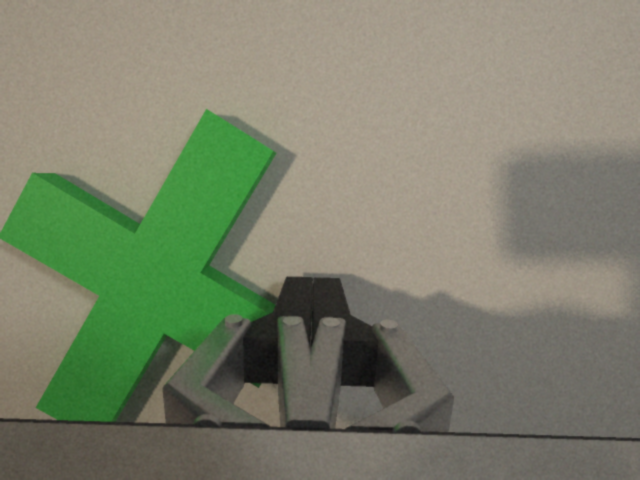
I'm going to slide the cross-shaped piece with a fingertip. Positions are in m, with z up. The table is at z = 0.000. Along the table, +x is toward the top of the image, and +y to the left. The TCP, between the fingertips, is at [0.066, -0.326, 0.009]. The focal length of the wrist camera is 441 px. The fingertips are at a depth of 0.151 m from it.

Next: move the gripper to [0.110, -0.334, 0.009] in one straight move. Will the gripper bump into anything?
No.

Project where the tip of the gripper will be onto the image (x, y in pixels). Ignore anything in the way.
[337, 165]

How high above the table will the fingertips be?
0.009 m
